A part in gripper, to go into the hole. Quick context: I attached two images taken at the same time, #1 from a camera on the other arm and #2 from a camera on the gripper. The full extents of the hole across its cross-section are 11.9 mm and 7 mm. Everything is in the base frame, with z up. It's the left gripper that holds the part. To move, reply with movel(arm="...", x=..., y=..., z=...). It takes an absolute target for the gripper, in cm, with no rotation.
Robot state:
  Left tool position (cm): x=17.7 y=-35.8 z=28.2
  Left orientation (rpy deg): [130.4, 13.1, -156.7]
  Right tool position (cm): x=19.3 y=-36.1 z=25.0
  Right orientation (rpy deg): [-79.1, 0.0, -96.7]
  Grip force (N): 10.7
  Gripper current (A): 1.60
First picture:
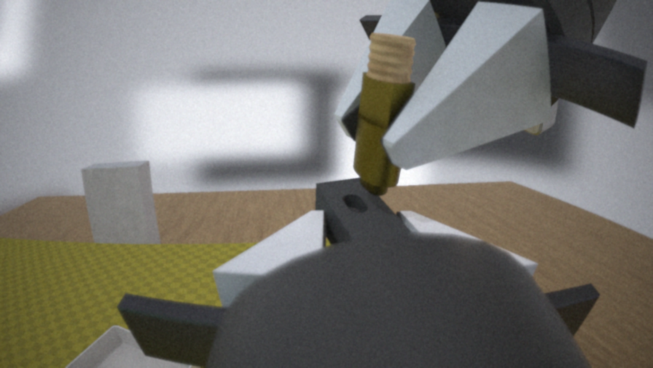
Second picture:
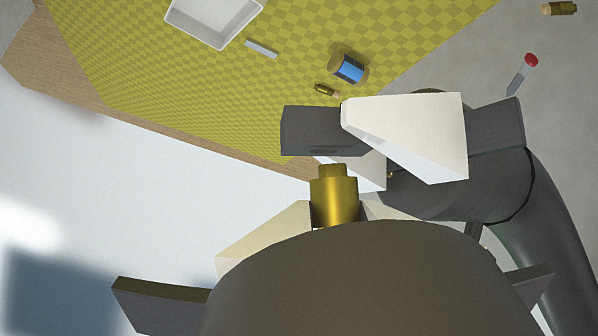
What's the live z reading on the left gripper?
28.2 cm
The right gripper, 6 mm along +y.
movel(arm="right", x=19.3, y=-35.5, z=25.0)
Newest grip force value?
10.7 N
